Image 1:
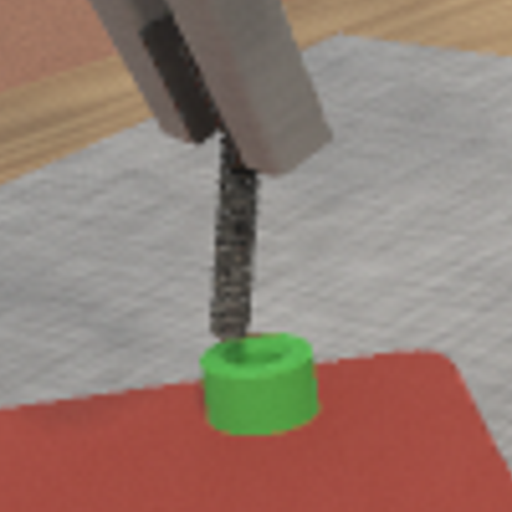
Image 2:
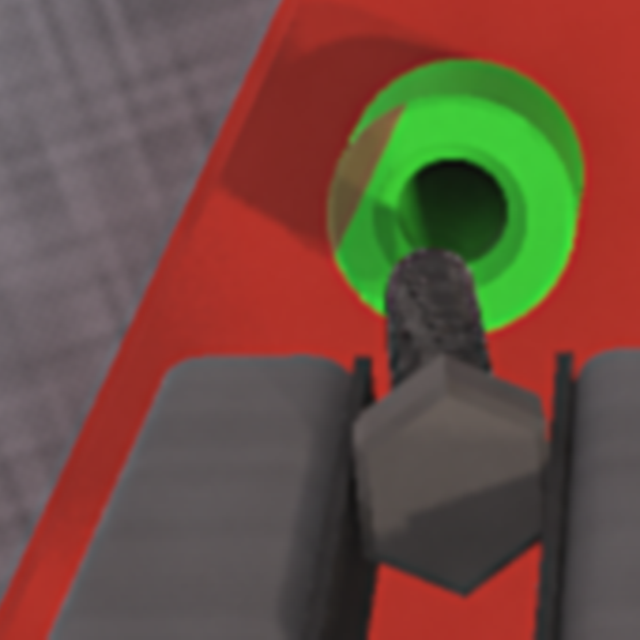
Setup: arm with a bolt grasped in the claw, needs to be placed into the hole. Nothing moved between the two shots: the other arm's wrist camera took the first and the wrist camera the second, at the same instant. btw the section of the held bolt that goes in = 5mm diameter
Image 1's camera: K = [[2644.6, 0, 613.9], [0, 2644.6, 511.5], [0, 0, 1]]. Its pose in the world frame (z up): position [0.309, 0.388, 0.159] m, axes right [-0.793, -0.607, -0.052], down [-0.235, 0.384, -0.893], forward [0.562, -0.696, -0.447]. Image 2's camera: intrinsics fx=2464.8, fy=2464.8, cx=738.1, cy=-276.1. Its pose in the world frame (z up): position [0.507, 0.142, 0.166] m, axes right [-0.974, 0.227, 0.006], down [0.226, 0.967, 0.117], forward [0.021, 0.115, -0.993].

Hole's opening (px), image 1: [256, 352]
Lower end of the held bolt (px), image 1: [229, 332]
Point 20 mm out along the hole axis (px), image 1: [237, 198]
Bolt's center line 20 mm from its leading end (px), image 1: [239, 181]
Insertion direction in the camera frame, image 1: [0.05, 0.89, 0.45]
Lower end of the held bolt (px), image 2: [429, 290]
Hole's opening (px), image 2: [450, 218]
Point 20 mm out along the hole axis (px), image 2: [404, 351]
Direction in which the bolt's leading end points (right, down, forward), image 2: [-0.15, 0.00, 0.99]
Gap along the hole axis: 3 mm
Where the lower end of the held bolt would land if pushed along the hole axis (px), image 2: [436, 270]
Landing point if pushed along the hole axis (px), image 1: [232, 357]

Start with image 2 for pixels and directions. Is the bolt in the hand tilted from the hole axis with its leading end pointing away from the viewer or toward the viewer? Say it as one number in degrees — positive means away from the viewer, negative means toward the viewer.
9.0

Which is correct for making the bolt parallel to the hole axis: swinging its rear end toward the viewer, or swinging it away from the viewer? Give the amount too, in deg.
Away, 9.0°

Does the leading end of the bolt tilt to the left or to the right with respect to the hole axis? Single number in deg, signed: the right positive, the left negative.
-5.9

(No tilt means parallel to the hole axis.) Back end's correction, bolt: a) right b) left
b

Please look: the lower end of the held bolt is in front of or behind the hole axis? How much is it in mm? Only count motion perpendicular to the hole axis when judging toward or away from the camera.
Behind, 3 mm

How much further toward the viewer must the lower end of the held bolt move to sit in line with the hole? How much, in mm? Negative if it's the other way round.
3
